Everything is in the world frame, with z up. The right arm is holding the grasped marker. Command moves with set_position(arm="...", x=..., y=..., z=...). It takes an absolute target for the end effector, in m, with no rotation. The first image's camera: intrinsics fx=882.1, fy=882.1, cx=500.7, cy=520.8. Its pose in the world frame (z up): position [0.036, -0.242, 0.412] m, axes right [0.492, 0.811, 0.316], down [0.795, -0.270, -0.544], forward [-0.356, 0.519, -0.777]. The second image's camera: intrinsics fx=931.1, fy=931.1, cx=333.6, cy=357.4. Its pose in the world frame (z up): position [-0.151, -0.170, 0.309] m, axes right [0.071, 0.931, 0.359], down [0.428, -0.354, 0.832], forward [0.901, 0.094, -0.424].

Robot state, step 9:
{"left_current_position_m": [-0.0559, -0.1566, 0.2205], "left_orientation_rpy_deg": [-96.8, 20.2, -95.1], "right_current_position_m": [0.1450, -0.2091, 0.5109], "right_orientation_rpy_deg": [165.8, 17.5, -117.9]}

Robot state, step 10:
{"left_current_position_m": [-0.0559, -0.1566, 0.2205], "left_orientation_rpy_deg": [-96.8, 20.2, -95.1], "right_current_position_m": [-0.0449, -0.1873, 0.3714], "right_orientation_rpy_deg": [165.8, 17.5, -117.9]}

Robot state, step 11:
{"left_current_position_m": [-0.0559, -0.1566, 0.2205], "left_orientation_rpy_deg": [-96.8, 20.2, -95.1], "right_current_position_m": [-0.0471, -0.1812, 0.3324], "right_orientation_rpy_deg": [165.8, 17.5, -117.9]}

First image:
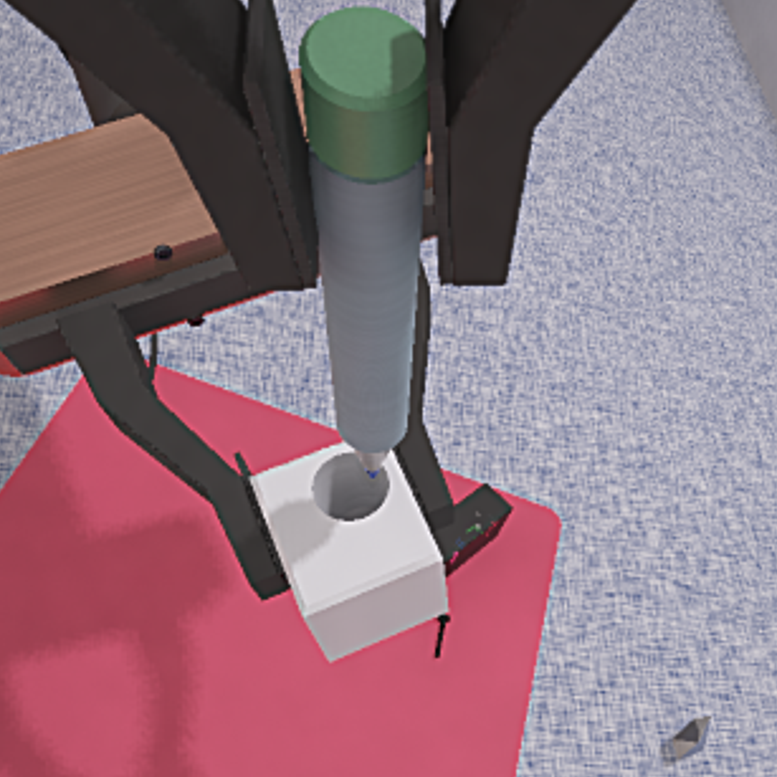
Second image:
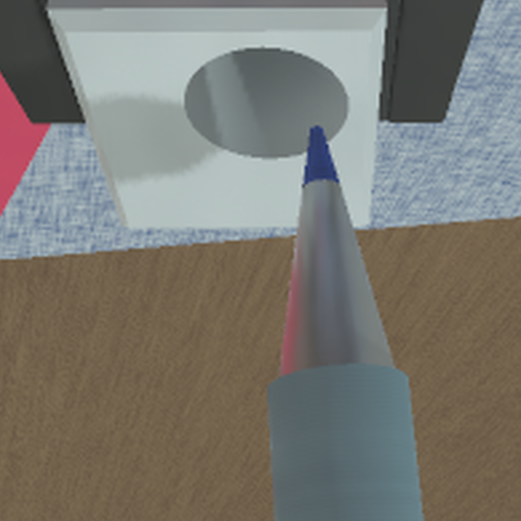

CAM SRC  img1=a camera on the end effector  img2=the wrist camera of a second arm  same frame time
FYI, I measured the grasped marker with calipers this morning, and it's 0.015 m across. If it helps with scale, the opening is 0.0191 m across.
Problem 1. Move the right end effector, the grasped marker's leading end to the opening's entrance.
set_position(arm="right", x=-0.0484, y=-0.1856, z=0.3280)
